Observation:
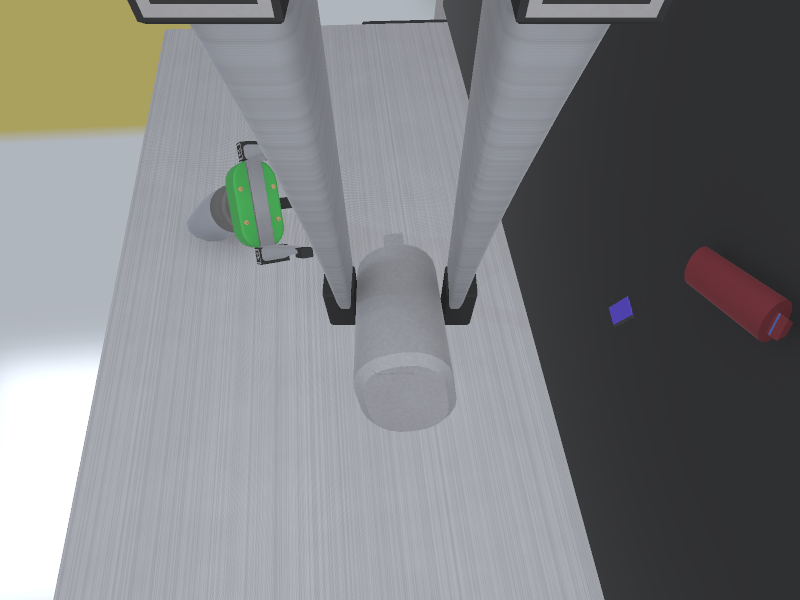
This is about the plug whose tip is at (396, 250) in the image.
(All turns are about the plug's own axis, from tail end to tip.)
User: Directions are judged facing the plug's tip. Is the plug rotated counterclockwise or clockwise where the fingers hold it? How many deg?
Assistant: 9 degrees clockwise
